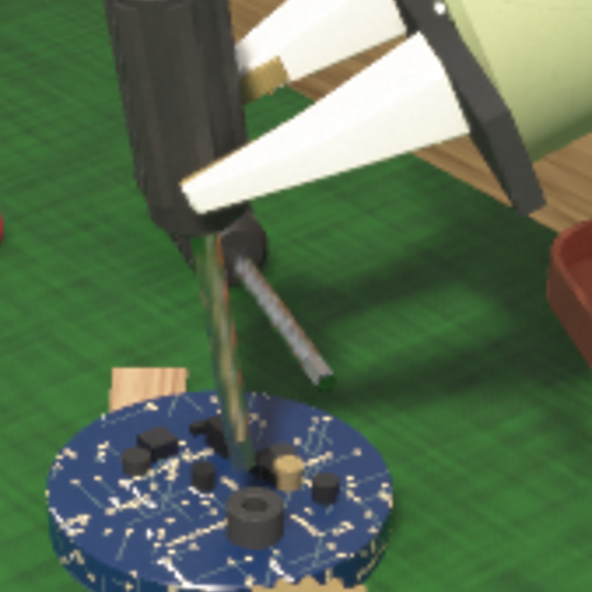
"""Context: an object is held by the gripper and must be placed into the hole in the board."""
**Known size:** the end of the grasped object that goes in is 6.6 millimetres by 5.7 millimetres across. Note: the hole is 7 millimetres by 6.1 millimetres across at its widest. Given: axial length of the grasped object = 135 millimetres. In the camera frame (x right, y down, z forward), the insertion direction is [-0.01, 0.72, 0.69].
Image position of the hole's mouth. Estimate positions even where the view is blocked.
[255, 502]
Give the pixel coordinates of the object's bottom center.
[242, 464]
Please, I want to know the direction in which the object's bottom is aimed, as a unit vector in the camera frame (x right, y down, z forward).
[0.14, 0.63, 0.76]
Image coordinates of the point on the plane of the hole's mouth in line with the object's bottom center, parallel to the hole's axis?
[242, 496]
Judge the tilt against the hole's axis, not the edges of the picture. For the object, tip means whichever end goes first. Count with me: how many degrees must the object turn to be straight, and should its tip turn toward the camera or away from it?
7 degrees, toward the camera.
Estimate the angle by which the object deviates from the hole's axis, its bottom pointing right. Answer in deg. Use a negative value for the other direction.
8
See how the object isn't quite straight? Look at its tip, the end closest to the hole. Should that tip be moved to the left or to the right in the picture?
Left
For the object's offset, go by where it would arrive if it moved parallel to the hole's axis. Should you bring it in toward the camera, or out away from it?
In toward the camera
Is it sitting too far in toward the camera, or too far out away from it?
Too far out away from it
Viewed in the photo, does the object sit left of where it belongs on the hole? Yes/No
Yes
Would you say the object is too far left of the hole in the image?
Yes
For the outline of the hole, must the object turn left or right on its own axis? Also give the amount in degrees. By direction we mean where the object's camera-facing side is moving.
Unclear from this view: somewhere between 12° left and 41° right. I'd look again from closer, or from another side.
